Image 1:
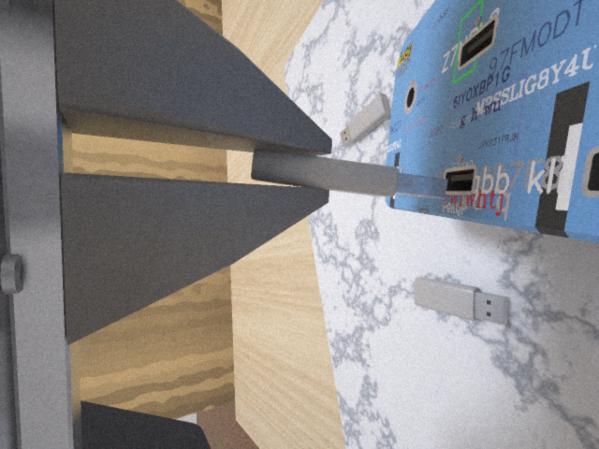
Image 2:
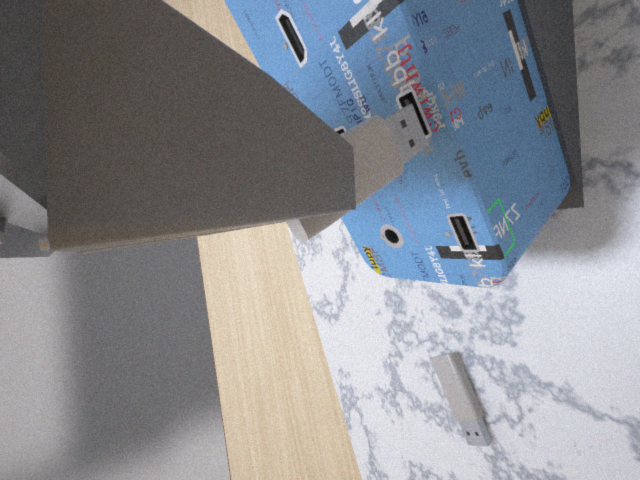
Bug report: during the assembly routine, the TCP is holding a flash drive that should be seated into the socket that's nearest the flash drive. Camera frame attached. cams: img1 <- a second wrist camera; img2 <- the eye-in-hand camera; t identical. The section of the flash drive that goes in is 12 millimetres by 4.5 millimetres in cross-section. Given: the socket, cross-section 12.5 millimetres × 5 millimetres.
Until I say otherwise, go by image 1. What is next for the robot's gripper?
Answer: Tilt the flash drive's back end 3° down in the image, pivoting on its tip. Move the flash drive 2.5 mm up in the image and 2.2 mm toward the camera. Then push it straight in.
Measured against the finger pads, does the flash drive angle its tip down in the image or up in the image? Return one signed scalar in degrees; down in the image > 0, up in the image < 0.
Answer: 5
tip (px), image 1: (434, 189)
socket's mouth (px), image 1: (458, 180)
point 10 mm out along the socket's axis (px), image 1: (417, 177)
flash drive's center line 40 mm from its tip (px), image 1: (274, 168)
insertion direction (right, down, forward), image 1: [1.00, 0.08, 0.03]
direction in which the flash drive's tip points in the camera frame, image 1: [0.99, 0.12, 0.05]
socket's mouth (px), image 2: (413, 116)
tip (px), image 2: (414, 127)
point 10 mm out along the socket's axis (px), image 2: (392, 130)
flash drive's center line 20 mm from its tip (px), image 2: (364, 159)
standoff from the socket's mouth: 4.3 mm
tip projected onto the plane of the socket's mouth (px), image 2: (423, 121)
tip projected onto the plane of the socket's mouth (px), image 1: (451, 190)
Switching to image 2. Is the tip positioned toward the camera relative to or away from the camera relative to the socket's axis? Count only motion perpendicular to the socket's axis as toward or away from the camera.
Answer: toward
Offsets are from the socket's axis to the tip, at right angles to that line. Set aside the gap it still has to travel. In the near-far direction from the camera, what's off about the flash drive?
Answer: It's too near the camera.
